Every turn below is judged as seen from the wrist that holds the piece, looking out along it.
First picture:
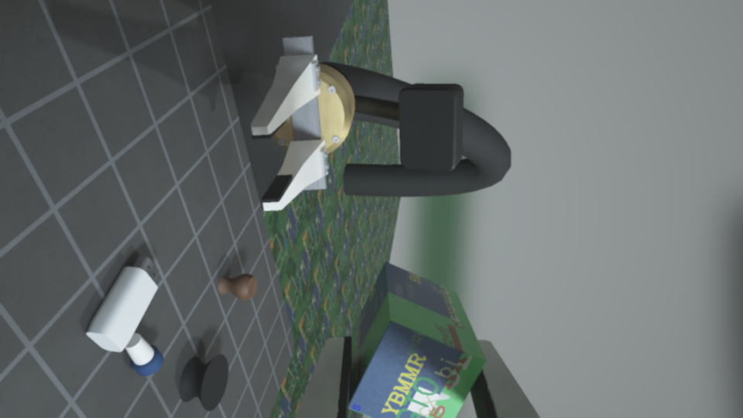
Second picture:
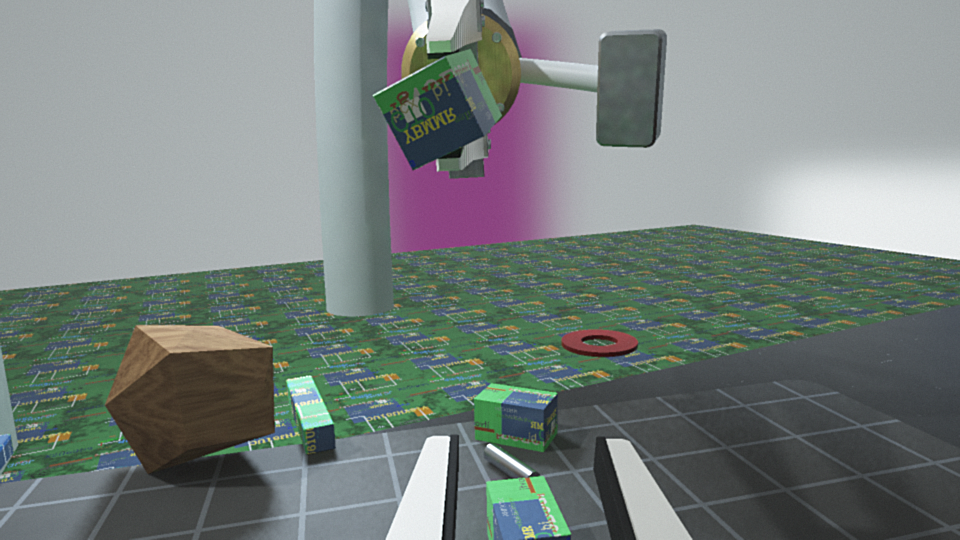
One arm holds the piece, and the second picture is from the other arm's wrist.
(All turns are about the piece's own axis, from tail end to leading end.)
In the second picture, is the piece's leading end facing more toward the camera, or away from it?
toward
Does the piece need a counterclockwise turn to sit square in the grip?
yes
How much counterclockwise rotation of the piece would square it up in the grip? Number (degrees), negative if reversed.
23.5
